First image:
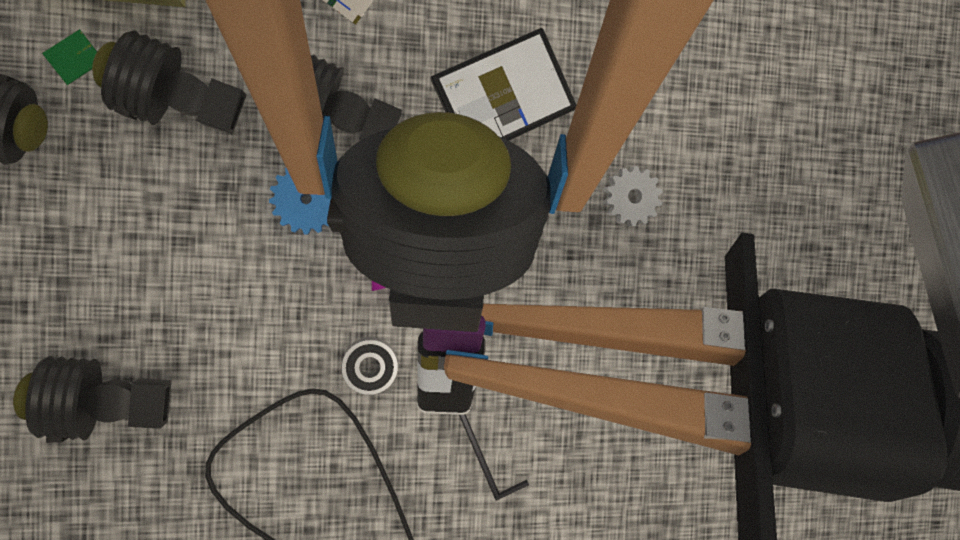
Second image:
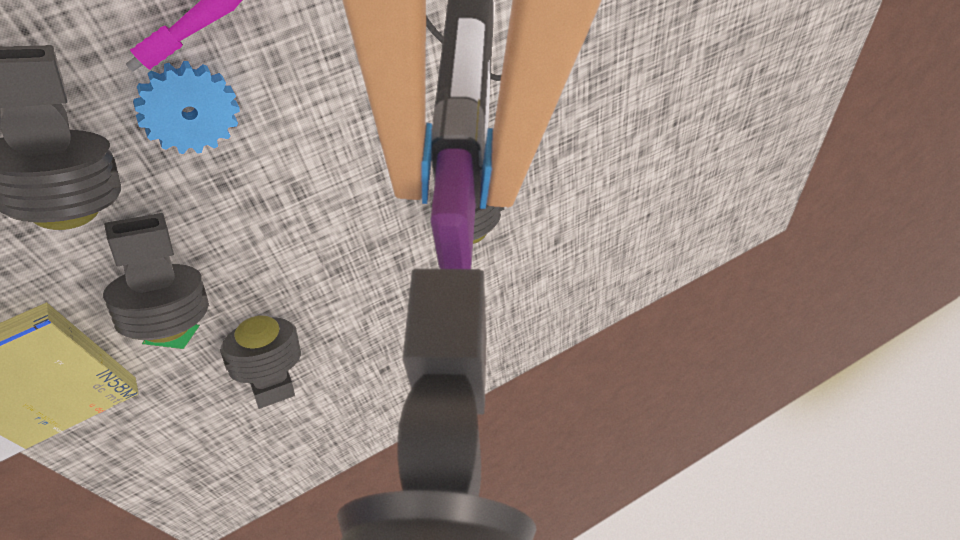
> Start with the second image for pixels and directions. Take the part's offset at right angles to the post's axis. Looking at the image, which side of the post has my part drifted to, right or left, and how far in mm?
Right, 1 mm
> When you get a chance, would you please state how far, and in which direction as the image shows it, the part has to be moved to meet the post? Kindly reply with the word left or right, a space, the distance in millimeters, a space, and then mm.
left 1 mm
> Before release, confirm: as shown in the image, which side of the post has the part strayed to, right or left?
Right
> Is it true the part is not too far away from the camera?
No
